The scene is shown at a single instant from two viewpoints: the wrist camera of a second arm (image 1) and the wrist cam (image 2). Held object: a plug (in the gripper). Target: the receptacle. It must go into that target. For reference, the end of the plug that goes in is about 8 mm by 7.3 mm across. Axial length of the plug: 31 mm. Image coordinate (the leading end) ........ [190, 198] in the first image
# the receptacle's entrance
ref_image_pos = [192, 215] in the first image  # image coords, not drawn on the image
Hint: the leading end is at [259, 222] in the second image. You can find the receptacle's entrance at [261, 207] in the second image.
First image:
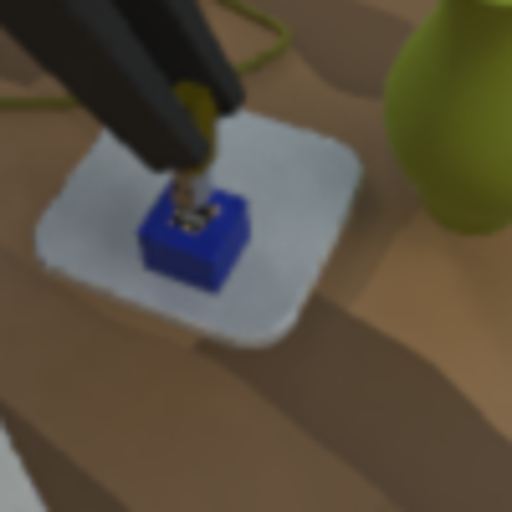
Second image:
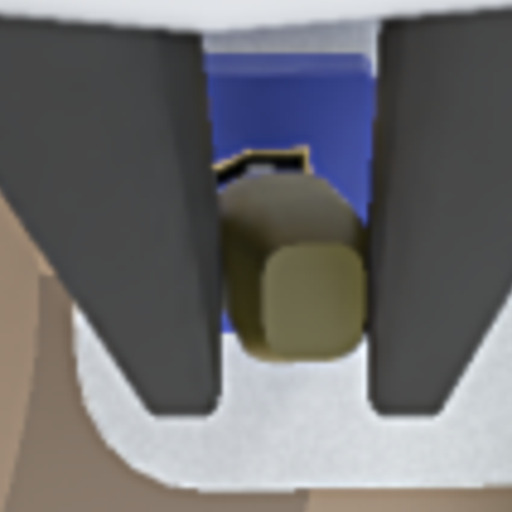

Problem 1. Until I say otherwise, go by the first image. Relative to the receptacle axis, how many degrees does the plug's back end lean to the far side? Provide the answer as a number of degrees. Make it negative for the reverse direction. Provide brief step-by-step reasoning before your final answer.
Leading end at [190, 198]
30 mm back along its center line: [189, 98]
If it were straight, that would be at [179, 111]
The difference has a component of 12.5 px to the far side
At about 3.33 px/mm, that's 12.5 / 3.33 = 3.8 mm
Its back end leans asin(3.8 / 30) = 7° that way, so its leading end points to the near side
So: 7
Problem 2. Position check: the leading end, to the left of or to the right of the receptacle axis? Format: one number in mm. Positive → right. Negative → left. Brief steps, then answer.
Leading end at [190, 198], receptacle at [192, 215]
Gap along the axis ≈ 6.6 mm
Pushed straight in, it lands at [192, 215]
Its miss has a component of 0.1 px right
Scale that way ≈ 4.16 px/mm
Offset = 0.1 / 4.16 = 0.0 mm
So: 0.0
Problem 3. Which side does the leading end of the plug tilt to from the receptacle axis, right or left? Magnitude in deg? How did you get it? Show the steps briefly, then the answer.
Leading end at [190, 198]
30 mm back along its center line: [189, 98]
If it were straight, that would be at [179, 111]
The difference has a component of 11.5 px right
At about 4.61 px/mm, that's 11.5 / 4.61 = 2.5 mm
Its back end leans asin(2.5 / 30) = 5° that way, so its leading end points left
So: 5 deg left
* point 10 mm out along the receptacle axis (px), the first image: [189, 189]
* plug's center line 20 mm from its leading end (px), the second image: [292, 270]
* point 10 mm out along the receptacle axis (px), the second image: [258, 229]
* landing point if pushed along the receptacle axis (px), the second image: [261, 208]
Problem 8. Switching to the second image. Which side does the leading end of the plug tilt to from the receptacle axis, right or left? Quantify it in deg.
9 deg left
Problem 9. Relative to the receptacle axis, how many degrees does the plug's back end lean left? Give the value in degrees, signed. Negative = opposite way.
-9
